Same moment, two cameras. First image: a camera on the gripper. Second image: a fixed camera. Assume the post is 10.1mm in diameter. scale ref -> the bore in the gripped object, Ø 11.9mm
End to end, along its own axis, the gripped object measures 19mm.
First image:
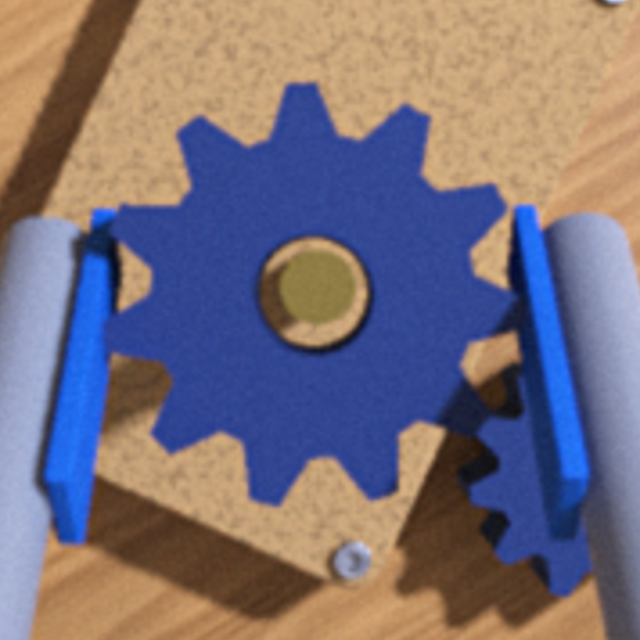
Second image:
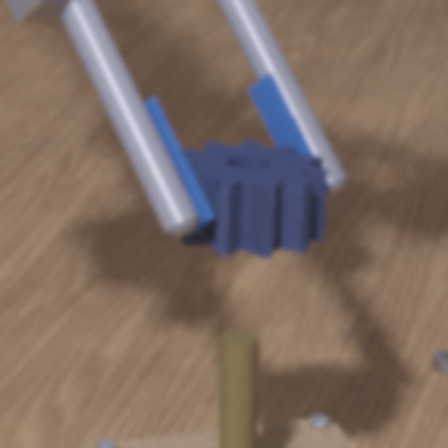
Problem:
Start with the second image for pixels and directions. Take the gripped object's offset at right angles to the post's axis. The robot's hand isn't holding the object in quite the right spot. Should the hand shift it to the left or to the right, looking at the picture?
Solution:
It should shift it to the left.
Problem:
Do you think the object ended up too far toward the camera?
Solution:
No
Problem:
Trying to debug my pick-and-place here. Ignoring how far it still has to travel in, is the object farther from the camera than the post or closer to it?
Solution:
Farther
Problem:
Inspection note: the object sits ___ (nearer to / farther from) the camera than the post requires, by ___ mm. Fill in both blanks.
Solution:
Farther from, 0.8 mm
